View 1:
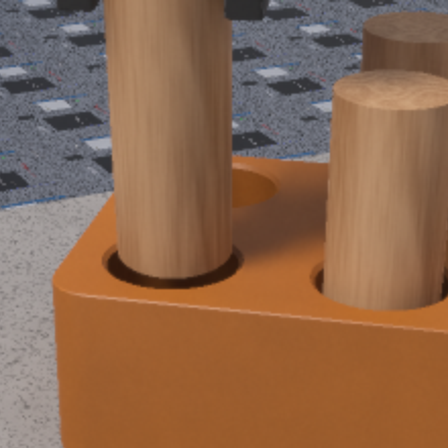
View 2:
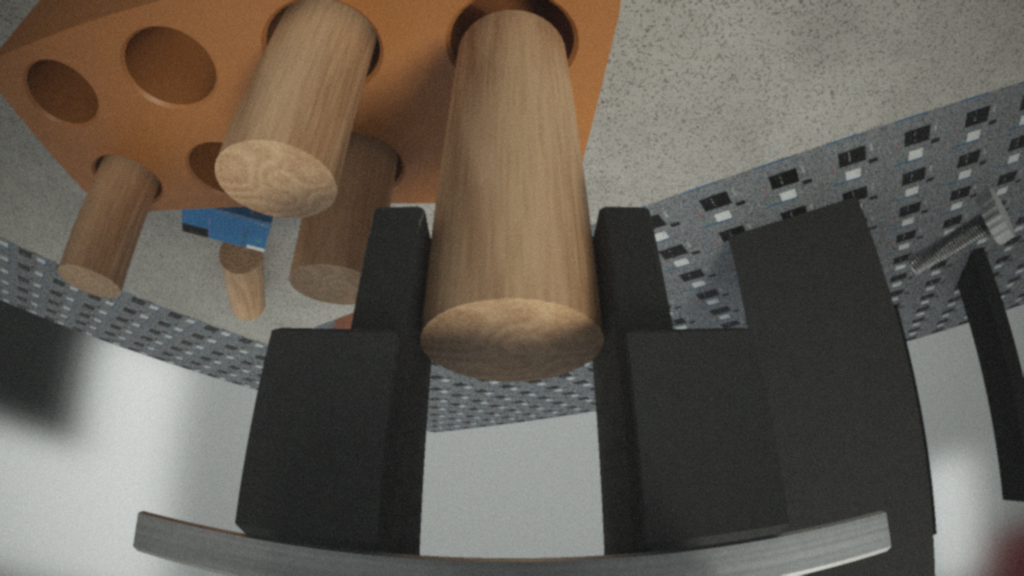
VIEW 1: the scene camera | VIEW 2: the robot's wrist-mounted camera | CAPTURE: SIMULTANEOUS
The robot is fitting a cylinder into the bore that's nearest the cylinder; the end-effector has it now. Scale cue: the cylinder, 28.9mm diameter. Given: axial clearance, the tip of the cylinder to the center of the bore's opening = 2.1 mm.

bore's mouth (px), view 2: (512, 44)
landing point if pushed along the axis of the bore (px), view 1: (175, 255)
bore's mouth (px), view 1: (172, 259)
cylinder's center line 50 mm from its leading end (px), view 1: (169, 58)
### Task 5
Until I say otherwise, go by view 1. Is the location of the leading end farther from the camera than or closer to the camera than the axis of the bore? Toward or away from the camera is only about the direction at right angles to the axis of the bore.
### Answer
farther
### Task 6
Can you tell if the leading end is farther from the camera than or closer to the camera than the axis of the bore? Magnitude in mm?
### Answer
farther, 2.6 mm
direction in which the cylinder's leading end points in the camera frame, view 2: [0.00, -0.84, 0.55]
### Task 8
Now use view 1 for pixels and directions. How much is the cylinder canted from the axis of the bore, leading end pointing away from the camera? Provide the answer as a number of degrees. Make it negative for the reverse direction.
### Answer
8
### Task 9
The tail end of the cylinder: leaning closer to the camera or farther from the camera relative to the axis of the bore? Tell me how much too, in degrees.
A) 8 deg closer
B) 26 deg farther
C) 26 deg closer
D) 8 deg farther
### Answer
A
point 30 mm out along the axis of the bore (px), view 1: (171, 143)
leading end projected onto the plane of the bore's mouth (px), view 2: (511, 52)
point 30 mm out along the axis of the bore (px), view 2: (513, 122)
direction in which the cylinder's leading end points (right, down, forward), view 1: [0.01, 0.77, 0.64]
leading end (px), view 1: (175, 247)
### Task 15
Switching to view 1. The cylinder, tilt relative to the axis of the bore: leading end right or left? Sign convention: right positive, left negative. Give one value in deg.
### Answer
1
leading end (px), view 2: (512, 57)
